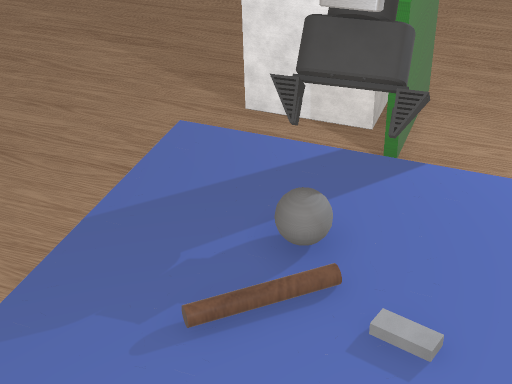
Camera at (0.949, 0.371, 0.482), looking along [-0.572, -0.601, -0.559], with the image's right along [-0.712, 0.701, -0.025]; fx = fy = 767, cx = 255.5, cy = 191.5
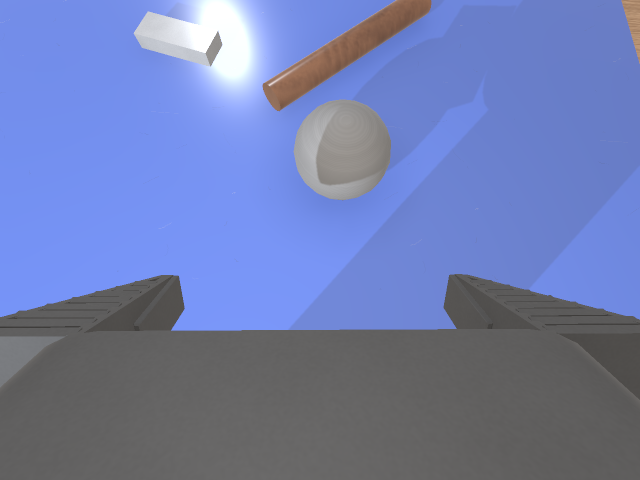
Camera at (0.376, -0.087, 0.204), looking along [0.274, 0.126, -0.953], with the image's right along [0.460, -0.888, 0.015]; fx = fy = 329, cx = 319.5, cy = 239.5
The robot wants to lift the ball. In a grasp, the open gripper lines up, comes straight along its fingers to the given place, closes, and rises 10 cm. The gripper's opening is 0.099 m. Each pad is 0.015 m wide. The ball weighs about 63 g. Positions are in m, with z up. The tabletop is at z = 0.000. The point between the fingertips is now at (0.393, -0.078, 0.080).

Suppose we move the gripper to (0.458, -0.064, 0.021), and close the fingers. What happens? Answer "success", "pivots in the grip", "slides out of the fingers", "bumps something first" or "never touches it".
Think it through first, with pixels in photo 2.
Open fingertips: (262, 201) and (425, 201)
Their height above the table: 0.021 m
Way in: clear.
The fingers overlap it by 0.009 m from their tips.
They meet a corner or a slope.
That's too steep for friction to hold.
Answer: slides out of the fingers
